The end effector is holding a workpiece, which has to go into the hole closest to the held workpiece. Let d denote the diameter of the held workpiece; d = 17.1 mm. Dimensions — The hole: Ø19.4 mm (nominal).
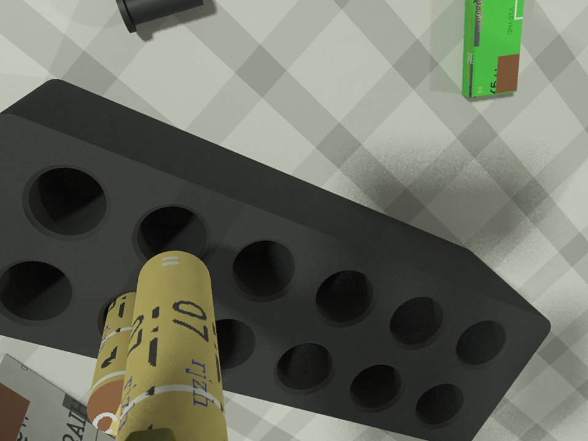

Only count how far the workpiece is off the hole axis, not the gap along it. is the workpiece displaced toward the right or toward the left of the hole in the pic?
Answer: toward the right

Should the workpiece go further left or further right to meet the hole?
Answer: left
